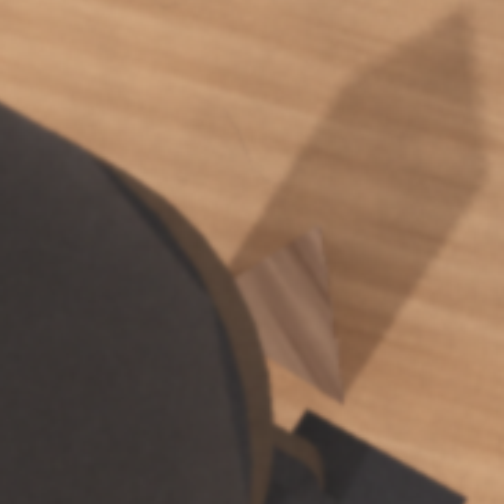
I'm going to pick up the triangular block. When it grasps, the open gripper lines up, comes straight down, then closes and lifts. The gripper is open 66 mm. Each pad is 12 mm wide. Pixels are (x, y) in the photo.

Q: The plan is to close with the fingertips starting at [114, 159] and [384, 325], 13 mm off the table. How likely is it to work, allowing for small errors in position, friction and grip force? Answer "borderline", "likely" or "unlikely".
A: borderline
